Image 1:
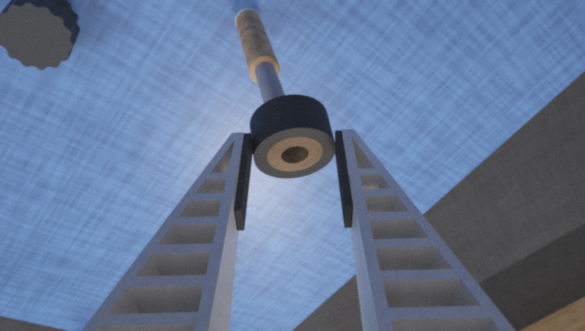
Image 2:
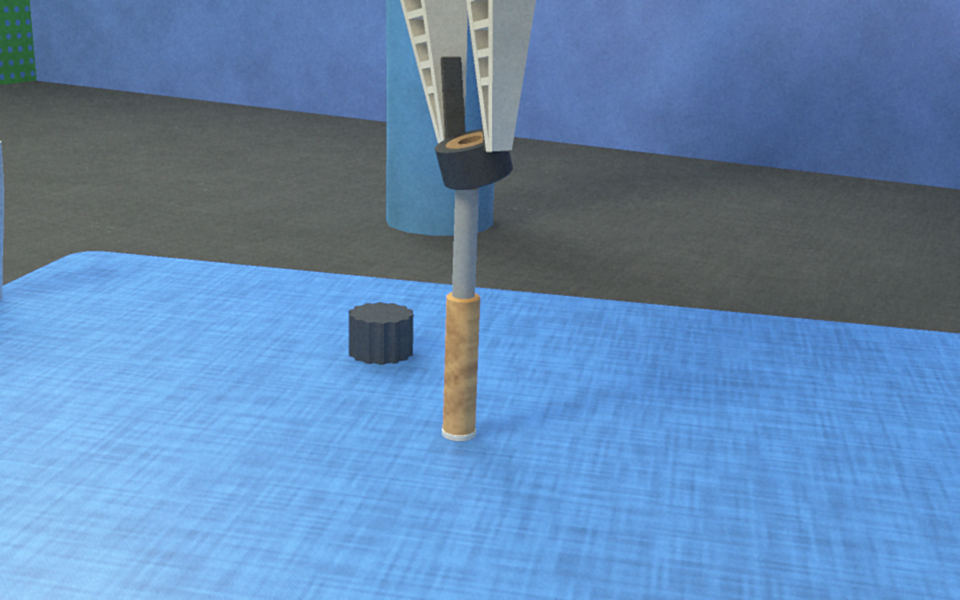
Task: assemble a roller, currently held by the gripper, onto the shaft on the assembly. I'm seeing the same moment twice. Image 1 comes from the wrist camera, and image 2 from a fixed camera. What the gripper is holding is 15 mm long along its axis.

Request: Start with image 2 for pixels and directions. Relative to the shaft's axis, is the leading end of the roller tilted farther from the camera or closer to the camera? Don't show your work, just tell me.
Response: farther

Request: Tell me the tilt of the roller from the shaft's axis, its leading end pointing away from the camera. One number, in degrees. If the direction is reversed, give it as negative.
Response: 5

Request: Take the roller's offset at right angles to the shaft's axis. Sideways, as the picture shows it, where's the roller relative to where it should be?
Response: Too far right

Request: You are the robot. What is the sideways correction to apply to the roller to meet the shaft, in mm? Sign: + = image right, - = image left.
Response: -4 mm

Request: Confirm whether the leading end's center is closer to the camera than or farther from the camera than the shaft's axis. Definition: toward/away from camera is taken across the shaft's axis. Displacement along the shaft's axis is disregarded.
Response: farther

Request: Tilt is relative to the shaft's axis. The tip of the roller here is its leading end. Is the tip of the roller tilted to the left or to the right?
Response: The tip is tilted to the right.

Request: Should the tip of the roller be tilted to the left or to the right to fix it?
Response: The tip should be tilted to the left.
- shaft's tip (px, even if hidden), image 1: (283, 125)
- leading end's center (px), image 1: (288, 120)
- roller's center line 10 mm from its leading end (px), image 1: (292, 142)
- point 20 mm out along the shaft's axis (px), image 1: (294, 157)
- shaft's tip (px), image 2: (467, 187)
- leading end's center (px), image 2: (478, 177)
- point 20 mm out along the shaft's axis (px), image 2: (468, 136)
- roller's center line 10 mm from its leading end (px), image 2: (472, 153)
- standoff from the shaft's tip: 4 mm
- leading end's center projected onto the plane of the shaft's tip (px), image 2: (478, 187)
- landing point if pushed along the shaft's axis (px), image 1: (286, 114)

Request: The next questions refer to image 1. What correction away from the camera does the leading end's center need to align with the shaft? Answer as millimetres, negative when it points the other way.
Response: 4
